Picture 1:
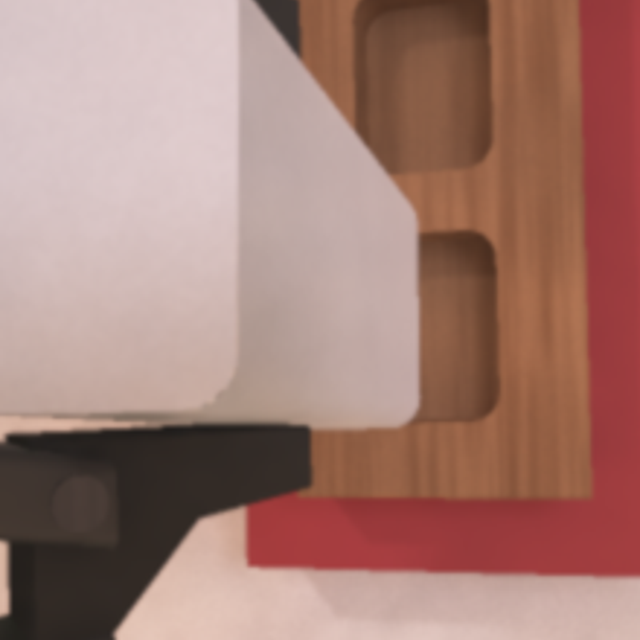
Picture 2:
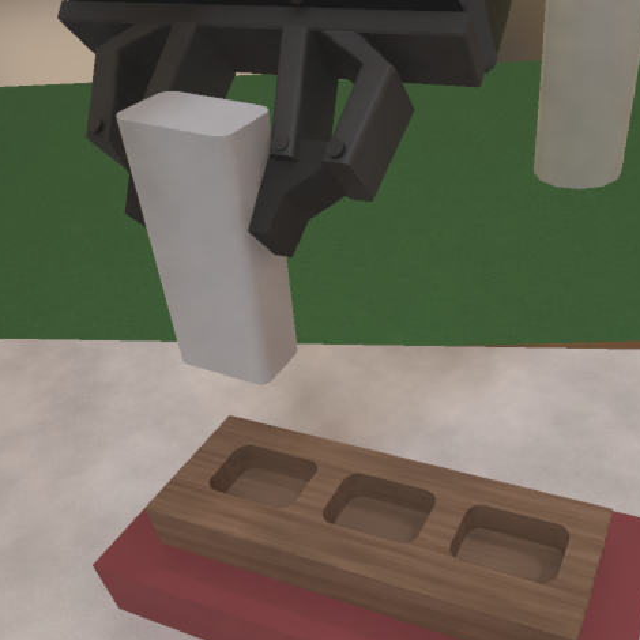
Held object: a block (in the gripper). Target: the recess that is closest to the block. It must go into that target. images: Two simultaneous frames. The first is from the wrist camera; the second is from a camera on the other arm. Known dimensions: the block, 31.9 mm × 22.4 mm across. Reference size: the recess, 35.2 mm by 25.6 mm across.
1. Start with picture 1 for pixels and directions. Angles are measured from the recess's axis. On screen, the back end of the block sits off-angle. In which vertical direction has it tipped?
Up
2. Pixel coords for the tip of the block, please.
(338, 313)
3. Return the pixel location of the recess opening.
(428, 327)
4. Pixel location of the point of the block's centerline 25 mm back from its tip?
(284, 285)
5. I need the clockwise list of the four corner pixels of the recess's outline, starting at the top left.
(358, 236), (495, 227), (500, 421), (363, 423)
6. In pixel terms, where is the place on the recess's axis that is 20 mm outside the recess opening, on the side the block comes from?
(409, 322)
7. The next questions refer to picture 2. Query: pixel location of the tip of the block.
(240, 354)
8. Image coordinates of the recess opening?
(263, 475)
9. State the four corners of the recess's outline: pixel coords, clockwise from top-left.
(241, 442), (322, 463), (288, 511), (203, 487)
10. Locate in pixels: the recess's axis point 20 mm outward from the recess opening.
(251, 433)
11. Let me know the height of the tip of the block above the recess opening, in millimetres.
48.8
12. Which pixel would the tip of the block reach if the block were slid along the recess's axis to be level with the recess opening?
(270, 466)
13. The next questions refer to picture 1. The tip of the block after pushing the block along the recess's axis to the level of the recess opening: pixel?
(402, 328)
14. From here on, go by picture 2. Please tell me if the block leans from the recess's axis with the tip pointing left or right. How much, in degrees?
3° left
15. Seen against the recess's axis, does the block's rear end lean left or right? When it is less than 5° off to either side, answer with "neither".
neither
